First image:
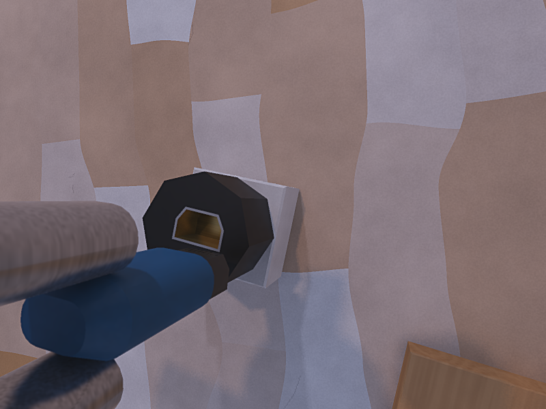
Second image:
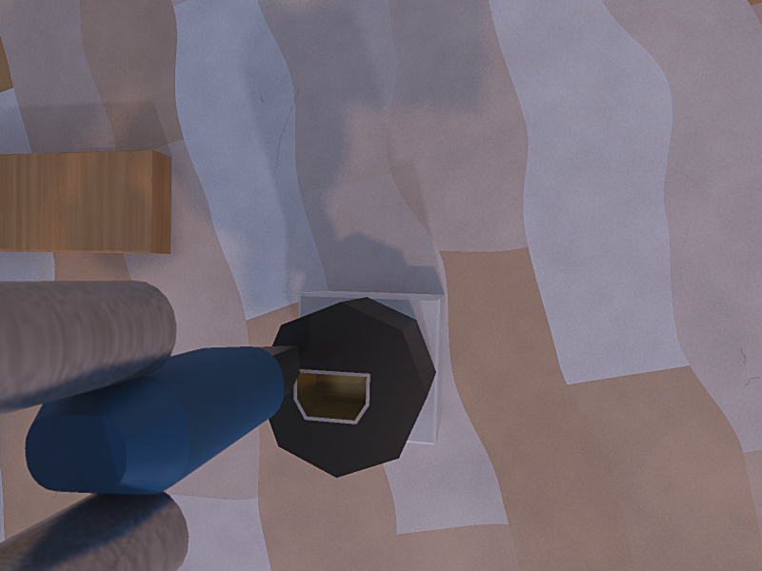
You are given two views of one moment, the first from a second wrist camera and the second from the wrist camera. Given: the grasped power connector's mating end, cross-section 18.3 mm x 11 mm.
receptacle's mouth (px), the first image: [198, 228]
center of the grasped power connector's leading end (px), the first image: [204, 267]
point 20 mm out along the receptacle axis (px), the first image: [167, 232]
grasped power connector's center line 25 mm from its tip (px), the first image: [157, 284]
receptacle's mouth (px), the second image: [331, 396]
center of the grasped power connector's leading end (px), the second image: [263, 369]
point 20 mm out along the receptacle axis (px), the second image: [305, 418]
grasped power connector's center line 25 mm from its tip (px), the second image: [206, 395]
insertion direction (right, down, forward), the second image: [0.19, -0.02, 0.98]
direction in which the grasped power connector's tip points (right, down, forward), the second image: [0.19, -0.02, 0.98]
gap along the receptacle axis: 15 mm
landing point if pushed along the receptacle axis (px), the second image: [287, 359]
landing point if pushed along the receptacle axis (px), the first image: [223, 260]
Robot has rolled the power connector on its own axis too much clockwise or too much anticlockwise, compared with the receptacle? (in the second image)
anticlockwise
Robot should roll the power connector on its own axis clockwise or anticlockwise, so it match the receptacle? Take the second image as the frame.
clockwise
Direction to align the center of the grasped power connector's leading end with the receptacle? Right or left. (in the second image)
right
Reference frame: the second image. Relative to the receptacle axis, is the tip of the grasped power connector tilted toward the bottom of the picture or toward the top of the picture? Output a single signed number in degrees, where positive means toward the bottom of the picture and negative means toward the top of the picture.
0
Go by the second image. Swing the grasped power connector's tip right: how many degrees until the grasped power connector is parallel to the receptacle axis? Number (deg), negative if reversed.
0
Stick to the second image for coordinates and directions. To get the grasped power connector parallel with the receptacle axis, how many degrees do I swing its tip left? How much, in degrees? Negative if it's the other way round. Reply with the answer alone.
0
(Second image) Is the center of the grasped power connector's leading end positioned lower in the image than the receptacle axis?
no
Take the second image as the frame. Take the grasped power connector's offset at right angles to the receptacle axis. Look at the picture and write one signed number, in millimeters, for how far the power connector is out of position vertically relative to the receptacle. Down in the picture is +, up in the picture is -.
-10 mm
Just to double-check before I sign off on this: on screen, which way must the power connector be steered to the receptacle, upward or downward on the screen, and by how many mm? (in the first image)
Upward, 14 mm
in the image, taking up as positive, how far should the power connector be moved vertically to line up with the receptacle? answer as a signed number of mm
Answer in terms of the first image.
+14 mm
